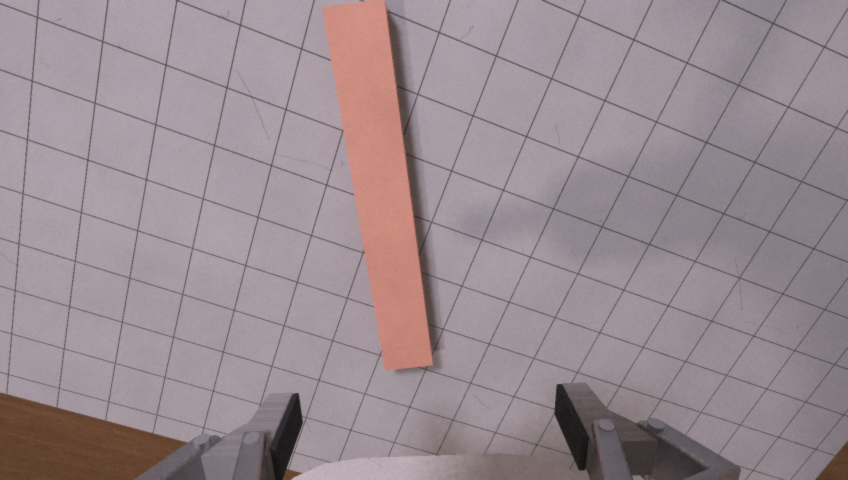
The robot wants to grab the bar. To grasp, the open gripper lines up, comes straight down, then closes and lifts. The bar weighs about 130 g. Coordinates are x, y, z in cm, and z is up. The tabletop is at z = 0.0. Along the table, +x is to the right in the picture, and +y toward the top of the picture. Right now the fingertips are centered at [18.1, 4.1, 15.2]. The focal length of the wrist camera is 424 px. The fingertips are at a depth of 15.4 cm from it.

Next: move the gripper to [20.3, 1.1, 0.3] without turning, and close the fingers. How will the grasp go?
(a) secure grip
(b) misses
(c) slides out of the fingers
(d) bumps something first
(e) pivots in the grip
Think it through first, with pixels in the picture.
Open fingertips: [389, 299] and [517, 295]
Their height above the table: 0.3 cm
Way in: a finger hits the bar at [388, 317].
Answer: d

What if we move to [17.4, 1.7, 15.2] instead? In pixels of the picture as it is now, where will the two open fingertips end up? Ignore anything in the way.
[289, 460] and [531, 451]

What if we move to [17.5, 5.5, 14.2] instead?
[288, 358] and [534, 350]

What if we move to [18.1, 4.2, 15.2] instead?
[301, 405] and [555, 396]

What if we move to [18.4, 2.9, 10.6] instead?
[335, 362] and [528, 355]
